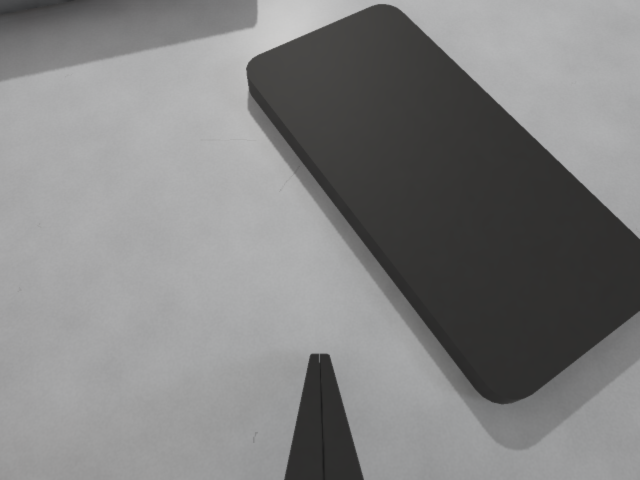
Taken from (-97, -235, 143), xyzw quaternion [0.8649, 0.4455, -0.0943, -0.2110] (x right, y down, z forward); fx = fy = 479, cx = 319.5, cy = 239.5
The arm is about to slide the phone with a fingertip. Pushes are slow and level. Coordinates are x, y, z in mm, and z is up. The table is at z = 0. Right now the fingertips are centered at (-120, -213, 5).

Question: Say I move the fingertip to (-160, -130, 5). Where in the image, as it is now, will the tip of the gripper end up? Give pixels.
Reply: (441, 136)

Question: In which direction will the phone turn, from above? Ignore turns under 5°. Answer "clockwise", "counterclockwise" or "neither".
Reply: neither
